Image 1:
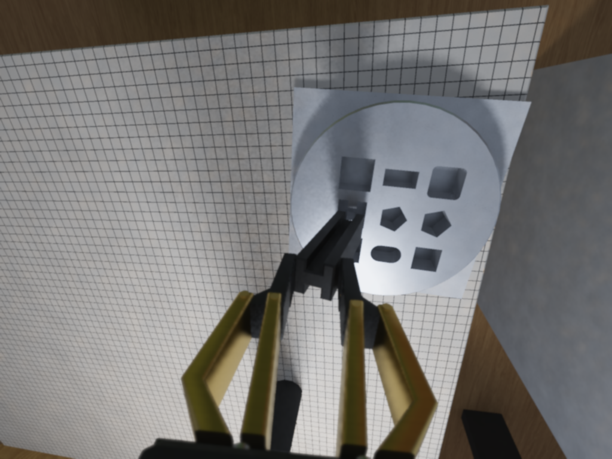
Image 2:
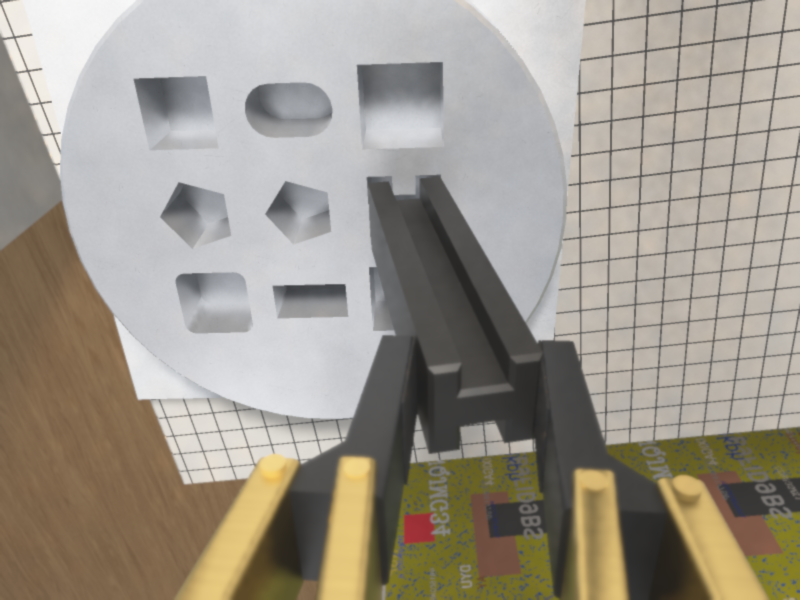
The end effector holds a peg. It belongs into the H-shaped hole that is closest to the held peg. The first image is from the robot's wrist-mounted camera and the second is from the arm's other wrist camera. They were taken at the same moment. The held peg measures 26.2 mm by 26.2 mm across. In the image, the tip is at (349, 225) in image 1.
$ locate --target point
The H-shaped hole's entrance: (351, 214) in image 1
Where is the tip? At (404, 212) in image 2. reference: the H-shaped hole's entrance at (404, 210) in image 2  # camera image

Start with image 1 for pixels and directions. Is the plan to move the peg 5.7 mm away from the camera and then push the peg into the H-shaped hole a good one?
Not yet. That move goes the wrong way. Swing the peg's rear end 10 deg right and 2 deg away from the camera, pivoting on its tip. Move the peg 5.7 mm toward the camera. Then push it straight in.
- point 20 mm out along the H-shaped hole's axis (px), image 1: (350, 221)
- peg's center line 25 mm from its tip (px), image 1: (343, 234)
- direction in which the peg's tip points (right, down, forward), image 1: [0.33, -0.35, 0.88]
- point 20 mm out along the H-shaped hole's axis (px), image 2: (404, 231)
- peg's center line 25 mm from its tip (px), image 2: (417, 242)
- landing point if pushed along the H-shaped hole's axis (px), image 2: (404, 196)
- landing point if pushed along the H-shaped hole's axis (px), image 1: (350, 219)

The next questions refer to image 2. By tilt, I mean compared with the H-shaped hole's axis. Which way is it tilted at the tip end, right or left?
left
